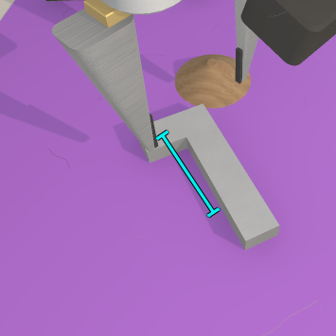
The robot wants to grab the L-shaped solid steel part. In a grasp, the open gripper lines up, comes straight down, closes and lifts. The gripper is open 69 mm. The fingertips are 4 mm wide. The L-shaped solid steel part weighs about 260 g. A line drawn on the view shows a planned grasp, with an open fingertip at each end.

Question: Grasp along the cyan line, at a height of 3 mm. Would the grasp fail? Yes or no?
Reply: Yes
